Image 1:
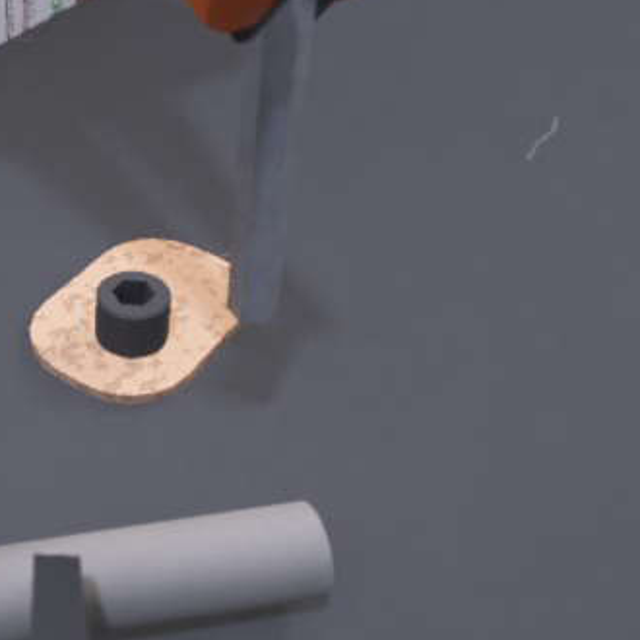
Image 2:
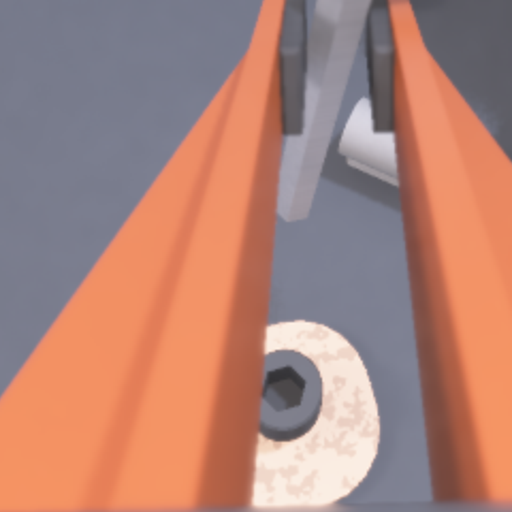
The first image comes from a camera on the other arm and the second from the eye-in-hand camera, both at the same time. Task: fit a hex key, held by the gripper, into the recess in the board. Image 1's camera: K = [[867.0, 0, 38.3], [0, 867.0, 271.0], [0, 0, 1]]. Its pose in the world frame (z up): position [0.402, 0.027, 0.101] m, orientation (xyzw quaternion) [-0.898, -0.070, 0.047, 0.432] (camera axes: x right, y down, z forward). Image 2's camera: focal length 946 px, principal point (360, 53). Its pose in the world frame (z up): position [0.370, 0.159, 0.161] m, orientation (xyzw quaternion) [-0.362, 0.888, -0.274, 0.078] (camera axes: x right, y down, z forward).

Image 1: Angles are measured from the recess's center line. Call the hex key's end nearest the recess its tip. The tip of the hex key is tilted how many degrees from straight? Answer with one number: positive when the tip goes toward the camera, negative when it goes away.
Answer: -6°

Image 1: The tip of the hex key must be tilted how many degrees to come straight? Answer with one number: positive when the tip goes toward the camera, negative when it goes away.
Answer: +6°

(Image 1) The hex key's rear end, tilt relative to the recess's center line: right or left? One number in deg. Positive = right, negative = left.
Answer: -3

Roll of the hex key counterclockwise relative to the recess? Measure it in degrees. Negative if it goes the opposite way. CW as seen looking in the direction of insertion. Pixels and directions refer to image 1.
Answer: 0

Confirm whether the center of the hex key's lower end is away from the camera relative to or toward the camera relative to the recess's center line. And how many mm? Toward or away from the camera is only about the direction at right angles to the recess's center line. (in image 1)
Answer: toward, 17 mm

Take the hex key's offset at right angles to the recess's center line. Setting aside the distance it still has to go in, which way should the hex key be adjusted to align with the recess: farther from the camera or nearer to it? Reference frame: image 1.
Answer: Farther
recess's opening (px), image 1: (133, 292)
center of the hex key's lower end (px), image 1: (251, 310)
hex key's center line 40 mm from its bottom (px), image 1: (278, 35)
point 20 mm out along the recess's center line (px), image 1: (139, 187)
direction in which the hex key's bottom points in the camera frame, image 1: [0.10, 0.72, 0.68]
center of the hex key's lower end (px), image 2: (292, 204)
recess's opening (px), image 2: (283, 388)
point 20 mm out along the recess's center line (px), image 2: (282, 352)
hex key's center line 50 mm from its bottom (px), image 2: (340, 13)
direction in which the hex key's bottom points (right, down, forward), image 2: [-0.17, 0.56, 0.81]
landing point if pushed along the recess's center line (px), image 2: (292, 238)
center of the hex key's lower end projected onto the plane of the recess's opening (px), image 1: (239, 383)

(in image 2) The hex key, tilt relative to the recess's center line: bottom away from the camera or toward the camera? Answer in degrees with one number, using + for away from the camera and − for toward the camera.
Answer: -1

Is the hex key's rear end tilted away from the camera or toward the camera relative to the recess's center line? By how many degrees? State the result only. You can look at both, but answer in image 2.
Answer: away, 1°

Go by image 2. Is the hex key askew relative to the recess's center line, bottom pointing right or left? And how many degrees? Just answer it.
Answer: left, 6°

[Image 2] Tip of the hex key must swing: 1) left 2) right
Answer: 2
